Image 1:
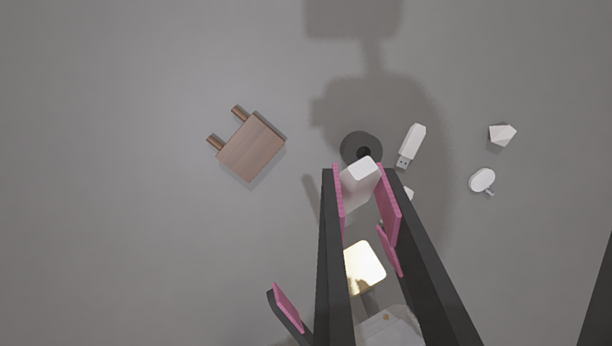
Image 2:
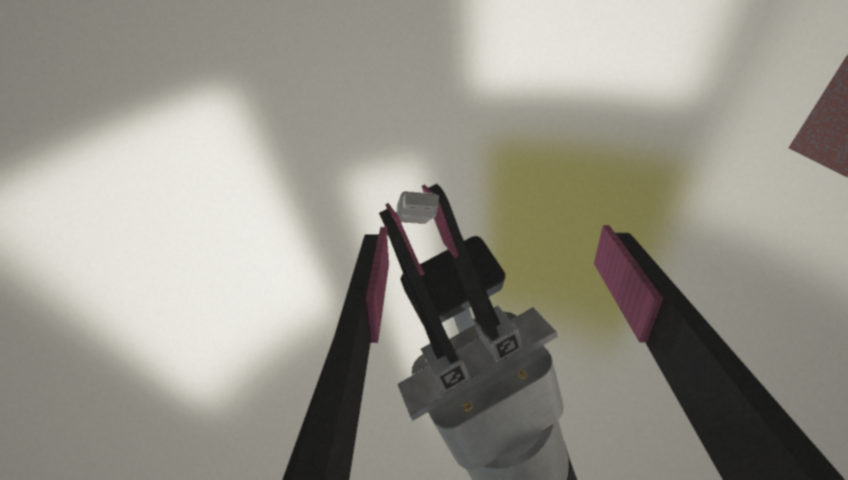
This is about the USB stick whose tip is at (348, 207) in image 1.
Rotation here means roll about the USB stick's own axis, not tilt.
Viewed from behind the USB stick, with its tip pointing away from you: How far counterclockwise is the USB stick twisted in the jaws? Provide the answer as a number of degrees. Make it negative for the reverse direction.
31

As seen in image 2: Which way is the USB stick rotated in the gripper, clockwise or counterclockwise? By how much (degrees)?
clockwise, 31 degrees

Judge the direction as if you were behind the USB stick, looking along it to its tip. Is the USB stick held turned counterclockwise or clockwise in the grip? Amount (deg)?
counterclockwise, 31 degrees

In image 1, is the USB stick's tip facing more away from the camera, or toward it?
away
